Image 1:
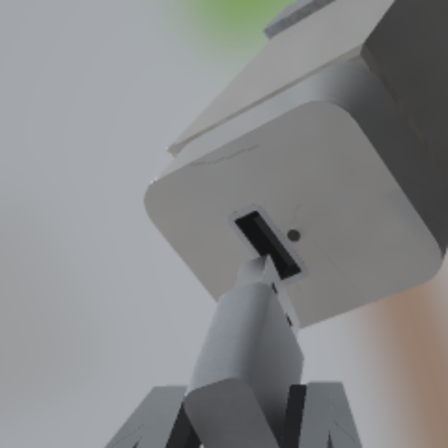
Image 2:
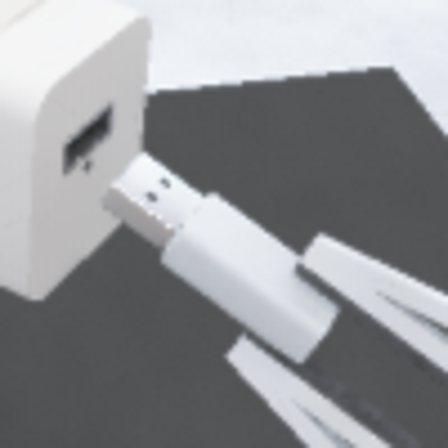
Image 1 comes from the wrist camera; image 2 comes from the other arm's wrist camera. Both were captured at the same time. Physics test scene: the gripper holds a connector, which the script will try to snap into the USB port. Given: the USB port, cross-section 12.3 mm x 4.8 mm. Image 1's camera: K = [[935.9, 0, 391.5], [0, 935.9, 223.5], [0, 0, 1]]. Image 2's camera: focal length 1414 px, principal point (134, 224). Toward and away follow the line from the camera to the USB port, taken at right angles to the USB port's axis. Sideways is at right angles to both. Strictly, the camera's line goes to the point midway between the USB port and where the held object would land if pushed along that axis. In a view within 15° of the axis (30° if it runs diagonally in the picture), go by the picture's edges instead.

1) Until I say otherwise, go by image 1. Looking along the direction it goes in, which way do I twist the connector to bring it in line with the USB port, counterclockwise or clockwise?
Twist it 11° counterclockwise.

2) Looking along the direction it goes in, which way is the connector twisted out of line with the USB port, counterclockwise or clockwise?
It's twisted 11° clockwise out of line.

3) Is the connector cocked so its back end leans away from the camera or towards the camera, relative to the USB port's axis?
Towards

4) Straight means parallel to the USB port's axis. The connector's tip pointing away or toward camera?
away
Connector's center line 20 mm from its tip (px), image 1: (254, 359)
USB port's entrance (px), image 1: (268, 246)
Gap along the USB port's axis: 8.1 mm

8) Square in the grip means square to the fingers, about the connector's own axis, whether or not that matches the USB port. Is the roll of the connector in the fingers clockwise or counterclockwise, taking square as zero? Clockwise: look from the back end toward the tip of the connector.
Counterclockwise

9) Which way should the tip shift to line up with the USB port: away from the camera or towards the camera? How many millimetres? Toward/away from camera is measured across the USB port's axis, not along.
0.5 mm towards

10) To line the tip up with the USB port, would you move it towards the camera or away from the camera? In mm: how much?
0.5 mm towards
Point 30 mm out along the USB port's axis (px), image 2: (264, 211)

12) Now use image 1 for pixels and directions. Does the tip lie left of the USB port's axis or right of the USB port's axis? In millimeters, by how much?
4.1 mm right

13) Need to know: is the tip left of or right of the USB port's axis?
Right
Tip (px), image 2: (120, 177)
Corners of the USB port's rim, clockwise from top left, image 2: (67, 144), (111, 106), (109, 131), (65, 169)
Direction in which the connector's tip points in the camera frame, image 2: [-0.80, -0.60, 0.08]

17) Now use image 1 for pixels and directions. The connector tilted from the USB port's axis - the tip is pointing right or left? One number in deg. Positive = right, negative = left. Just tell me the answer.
-7
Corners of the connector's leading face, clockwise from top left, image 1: (240, 263), (269, 253), (300, 323), (272, 333)
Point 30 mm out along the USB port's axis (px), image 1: (183, 377)
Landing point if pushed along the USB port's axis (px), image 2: (74, 157)
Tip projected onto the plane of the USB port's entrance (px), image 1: (290, 262)
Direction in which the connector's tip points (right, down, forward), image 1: [-0.02, -0.35, 0.94]
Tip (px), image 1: (271, 293)
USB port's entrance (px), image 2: (88, 137)

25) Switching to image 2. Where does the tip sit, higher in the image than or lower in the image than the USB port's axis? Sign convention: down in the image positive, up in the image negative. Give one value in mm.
3.6

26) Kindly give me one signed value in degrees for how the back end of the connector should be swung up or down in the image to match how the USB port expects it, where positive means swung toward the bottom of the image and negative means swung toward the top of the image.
-14°

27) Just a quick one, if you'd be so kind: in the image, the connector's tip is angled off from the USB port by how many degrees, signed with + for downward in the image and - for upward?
-14°
